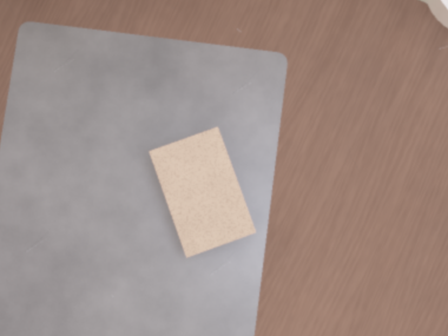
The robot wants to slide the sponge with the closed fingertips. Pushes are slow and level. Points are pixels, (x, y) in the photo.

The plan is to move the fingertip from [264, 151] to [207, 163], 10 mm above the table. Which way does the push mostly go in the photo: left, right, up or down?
left

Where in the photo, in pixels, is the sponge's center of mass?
[203, 193]

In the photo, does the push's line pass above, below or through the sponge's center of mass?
Above it

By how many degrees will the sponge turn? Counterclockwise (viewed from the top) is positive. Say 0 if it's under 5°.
19
